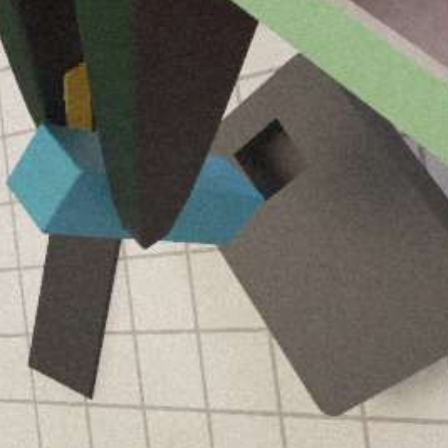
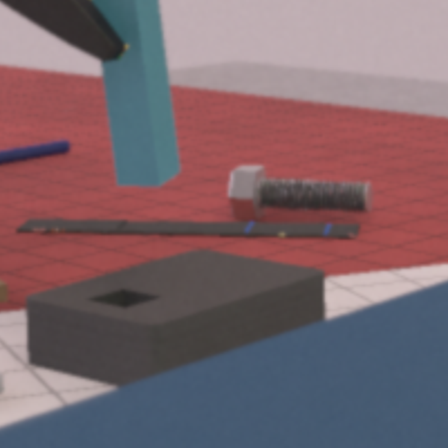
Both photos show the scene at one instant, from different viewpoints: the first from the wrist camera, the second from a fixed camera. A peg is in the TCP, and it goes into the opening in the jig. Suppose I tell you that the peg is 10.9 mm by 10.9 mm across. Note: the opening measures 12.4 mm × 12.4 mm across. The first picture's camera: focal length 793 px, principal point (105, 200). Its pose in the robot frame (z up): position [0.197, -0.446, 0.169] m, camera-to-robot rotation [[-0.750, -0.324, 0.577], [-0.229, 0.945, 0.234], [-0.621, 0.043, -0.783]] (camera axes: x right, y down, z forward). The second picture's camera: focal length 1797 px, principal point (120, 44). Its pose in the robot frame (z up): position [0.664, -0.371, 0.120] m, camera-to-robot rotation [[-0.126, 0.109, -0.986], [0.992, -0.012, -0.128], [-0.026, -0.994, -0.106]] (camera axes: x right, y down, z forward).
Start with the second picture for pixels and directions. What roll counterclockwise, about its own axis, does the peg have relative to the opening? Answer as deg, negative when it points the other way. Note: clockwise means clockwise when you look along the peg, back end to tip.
14.6
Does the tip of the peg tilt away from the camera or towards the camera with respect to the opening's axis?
Away
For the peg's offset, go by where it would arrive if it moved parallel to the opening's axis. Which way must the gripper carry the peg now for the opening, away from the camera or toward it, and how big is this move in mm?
Toward the camera, 6.1 mm.
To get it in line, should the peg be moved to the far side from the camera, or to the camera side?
To the camera side, 6.1 mm.
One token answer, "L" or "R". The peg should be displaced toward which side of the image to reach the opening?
L
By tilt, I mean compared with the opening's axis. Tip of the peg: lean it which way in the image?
Left
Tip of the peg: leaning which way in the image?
Right
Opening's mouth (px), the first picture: (270, 160)
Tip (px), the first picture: (227, 202)
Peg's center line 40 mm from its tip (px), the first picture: (65, 180)
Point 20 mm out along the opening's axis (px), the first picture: (221, 160)
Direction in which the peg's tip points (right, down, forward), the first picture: [0.68, 0.08, 0.73]
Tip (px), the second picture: (149, 179)
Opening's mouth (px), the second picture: (124, 298)
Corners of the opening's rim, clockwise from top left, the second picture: (85, 299), (122, 289), (162, 297), (125, 308)
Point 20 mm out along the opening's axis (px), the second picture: (121, 211)
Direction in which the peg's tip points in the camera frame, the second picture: [0.13, 0.97, 0.21]
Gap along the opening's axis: 26.1 mm
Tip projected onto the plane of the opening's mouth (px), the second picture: (151, 291)
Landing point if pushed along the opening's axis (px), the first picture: (291, 196)
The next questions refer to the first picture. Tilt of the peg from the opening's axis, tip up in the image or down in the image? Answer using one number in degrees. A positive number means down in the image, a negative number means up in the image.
7.1
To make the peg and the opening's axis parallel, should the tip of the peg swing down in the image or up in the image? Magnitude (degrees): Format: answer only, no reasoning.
Up, 7.1°
